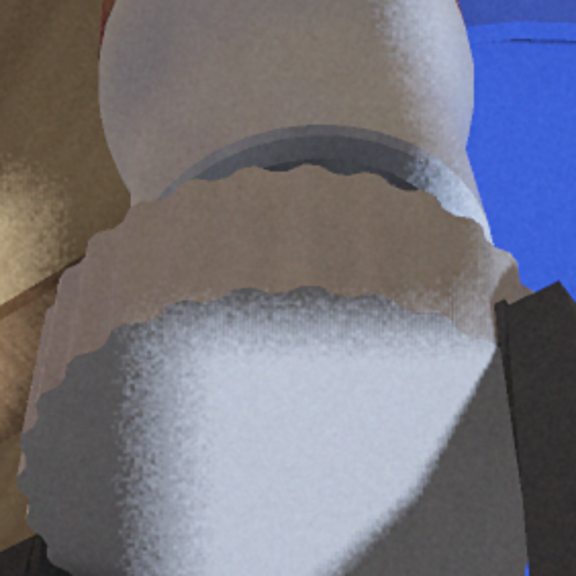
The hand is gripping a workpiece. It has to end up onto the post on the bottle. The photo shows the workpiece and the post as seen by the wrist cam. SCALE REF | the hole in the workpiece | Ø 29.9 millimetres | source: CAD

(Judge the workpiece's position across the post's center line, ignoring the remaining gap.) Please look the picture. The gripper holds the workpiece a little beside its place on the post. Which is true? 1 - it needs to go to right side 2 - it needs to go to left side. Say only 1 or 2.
1
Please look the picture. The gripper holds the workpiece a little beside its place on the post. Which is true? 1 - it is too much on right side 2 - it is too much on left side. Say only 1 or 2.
2
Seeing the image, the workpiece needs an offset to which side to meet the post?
The right
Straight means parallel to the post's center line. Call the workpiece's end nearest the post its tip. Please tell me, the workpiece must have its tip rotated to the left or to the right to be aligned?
To the left.
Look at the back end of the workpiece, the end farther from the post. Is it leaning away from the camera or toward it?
Away
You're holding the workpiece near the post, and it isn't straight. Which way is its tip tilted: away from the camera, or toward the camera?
toward
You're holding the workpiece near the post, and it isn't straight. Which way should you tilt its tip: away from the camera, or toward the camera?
away
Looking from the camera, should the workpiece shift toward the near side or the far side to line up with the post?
Far side
